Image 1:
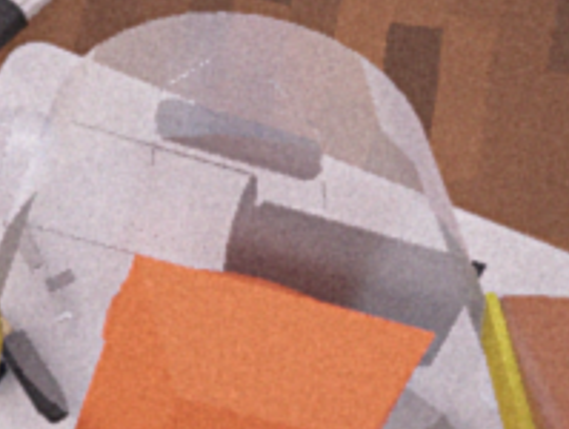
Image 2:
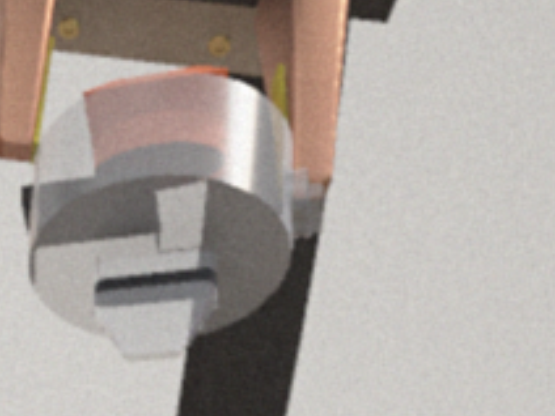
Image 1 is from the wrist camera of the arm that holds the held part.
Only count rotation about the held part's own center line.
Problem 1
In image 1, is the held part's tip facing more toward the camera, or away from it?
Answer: away
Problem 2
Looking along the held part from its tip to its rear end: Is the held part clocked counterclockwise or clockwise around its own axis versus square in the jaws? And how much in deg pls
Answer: 19 degrees counterclockwise
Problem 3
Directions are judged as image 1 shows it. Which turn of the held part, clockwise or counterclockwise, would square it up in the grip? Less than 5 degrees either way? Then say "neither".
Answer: counterclockwise
